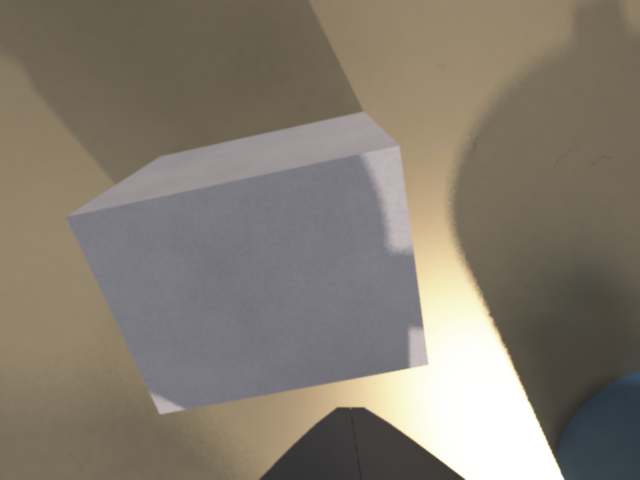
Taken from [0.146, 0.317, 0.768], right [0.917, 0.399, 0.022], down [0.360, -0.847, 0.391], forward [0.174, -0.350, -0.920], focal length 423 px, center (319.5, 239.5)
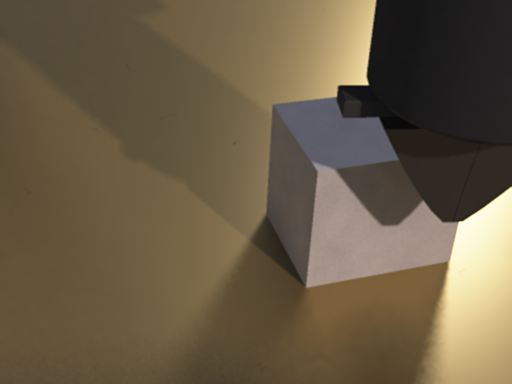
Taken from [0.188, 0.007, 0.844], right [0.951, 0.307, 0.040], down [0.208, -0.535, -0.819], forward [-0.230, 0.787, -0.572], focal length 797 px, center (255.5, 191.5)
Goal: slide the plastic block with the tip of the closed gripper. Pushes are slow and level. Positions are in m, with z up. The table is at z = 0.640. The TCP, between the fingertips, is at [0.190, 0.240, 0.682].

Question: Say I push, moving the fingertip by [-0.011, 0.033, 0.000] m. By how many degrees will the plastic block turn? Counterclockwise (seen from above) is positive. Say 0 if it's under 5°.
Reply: 18

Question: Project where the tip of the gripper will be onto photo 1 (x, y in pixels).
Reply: [365, 305]

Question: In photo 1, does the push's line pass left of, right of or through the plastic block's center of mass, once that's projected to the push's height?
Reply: Right of it
